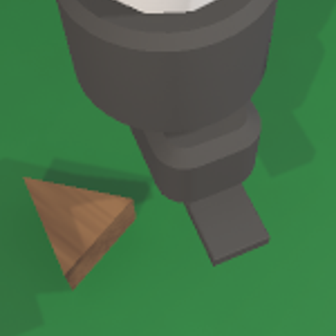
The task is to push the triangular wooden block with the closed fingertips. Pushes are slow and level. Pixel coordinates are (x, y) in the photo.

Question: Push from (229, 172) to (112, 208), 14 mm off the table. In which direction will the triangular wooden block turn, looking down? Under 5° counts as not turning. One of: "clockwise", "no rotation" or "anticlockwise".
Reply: no rotation
